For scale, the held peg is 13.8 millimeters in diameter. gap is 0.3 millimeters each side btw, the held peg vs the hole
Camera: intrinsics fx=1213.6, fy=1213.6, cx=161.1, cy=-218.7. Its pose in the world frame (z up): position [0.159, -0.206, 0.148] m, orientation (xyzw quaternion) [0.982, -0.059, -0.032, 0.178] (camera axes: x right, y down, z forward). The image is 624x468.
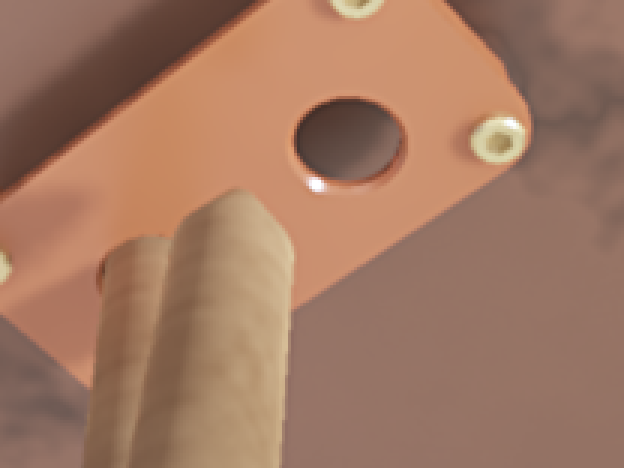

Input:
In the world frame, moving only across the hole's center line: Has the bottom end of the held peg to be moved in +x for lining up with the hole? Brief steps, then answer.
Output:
Move right ≈ 14.1 mm, along [1.00, -0.01, 0.00]
Move away from the camera ≈ 5.1 mm, along [-0.01, -1.00, 0.00]
x: 14.1 × 1.0 + 5.1 × -0.01 = 14.0 mm
=> yes
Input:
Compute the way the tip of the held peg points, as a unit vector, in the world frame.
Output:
[0.10, -0.02, -0.99]
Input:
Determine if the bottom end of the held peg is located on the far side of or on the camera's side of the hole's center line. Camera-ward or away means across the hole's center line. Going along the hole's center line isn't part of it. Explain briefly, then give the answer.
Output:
Tip at (238, 204), hole at (347, 146)
Gap along the axis ≈ 15.9 mm
Pushed straight in, it lands at (236, 121)
Its miss has a component of 32.7 px towards the camera
Scale that way ≈ 6.38 px/mm
Offset = 32.7 / 6.38 = 5.1 mm
=> camera's side
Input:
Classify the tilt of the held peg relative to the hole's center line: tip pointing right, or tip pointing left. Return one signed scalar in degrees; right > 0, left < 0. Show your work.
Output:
Tip at (238, 204)
30 mm back along its center line: (210, 413)
If it were straight, that would be at (244, 417)
The difference has a component of 33.0 px left
At about 10.48 px/mm, that's 33.0 / 10.48 = 3.1 mm
Its tail end leans asin(3.1 / 30) = 6° that way, so its tip points right
=> +6
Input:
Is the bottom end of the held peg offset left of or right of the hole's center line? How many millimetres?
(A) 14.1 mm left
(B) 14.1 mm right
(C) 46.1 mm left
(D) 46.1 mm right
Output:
A
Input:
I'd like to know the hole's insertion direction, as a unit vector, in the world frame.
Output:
[0.00, 0.00, -1.00]
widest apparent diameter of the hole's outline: 110 px
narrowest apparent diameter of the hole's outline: 90 px
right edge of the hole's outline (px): (402, 142)
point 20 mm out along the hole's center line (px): (364, 256)
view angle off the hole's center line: 38°
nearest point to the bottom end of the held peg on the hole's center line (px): (360, 231)
